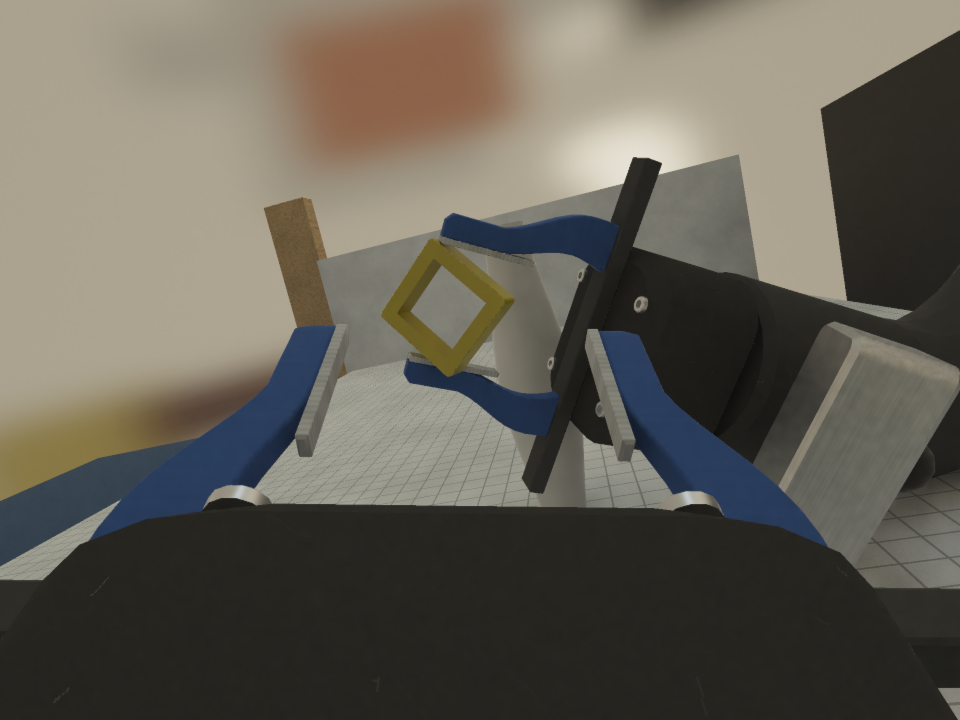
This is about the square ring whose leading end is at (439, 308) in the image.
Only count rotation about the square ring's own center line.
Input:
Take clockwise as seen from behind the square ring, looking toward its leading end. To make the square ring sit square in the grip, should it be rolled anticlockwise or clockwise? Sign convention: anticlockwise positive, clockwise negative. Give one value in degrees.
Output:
-20
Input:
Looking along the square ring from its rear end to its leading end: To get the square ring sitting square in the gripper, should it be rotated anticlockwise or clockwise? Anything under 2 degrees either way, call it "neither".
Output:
Clockwise
